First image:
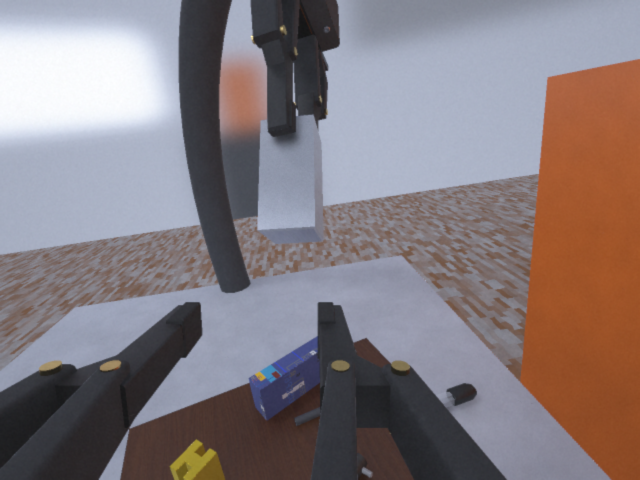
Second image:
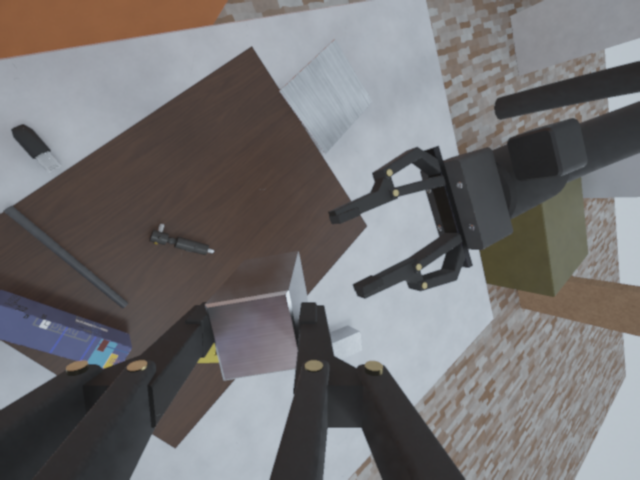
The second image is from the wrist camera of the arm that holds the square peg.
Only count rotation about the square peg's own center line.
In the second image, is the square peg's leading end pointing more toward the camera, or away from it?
away
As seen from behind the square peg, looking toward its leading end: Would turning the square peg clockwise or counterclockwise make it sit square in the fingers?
clockwise
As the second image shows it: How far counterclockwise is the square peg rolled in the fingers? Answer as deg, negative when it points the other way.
10
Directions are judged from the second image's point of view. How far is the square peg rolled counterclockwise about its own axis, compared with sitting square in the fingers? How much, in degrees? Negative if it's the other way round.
10
